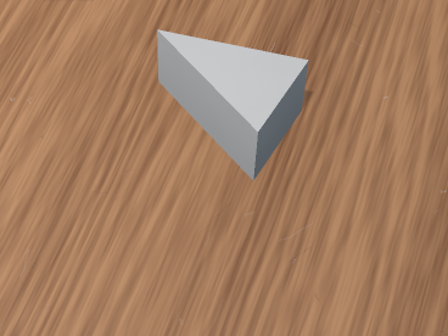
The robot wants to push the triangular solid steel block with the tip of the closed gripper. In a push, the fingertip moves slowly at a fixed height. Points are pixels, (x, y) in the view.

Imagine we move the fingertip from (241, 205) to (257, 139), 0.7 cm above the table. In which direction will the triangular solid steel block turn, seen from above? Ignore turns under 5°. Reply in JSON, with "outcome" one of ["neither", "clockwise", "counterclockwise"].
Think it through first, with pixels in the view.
In the view, it goes mostly up.
The center of mass is at (238, 98). Projected to the push's height, it's at (237, 114).
The push's line passes right of the center of mass.
Pushing up, right of the center of mass, turns it counterclockwise.
Answer: {"outcome": "counterclockwise"}
